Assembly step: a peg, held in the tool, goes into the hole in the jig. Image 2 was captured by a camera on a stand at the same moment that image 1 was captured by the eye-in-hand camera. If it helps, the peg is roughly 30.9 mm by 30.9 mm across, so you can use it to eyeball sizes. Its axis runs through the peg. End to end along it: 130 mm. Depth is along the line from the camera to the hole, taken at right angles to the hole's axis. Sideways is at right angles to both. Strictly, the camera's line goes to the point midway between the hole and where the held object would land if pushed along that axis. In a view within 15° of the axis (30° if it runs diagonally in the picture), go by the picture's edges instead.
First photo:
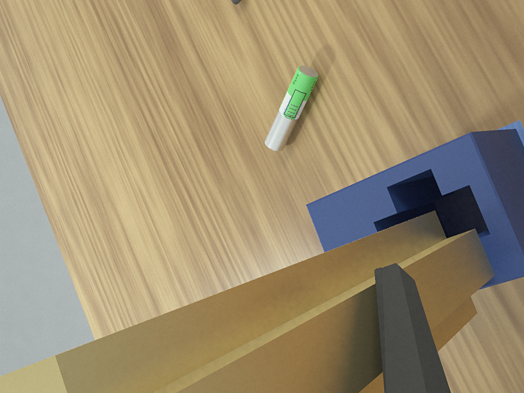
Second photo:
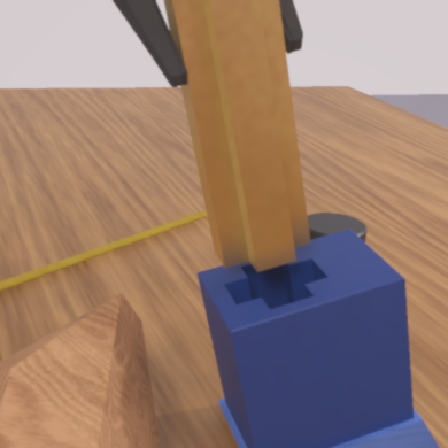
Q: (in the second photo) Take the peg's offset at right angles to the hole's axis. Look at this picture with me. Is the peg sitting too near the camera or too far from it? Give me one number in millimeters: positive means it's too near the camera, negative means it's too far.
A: -11 mm
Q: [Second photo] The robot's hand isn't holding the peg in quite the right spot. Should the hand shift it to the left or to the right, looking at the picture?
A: It should shift it to the right.
